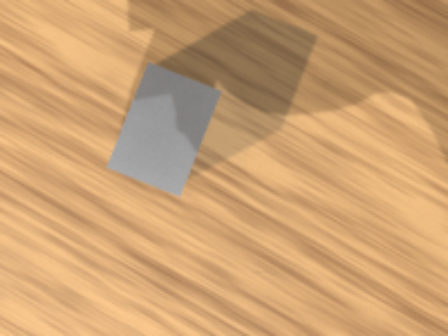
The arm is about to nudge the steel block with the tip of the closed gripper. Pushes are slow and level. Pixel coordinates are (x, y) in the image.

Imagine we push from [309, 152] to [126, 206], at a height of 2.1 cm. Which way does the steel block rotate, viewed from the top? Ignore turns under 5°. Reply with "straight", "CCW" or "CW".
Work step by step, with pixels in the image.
In the image, it goes mostly left.
The center of mass is at [163, 127].
The push's line passes below the center of mass.
Pushing left, below the center of mass, turns it clockwise.
Answer: CW
